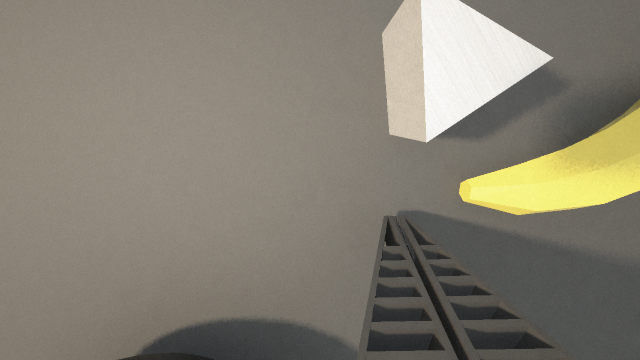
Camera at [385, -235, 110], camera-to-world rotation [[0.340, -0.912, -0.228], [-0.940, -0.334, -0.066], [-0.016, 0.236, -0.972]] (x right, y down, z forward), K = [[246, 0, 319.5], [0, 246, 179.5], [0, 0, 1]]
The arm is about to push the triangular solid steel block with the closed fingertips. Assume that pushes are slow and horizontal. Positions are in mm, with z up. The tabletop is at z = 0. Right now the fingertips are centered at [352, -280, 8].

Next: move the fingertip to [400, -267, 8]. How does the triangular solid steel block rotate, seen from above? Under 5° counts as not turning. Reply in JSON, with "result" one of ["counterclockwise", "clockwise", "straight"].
{"result": "clockwise"}

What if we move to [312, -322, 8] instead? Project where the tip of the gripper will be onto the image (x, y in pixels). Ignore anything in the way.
[438, 324]

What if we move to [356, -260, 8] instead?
[355, 204]
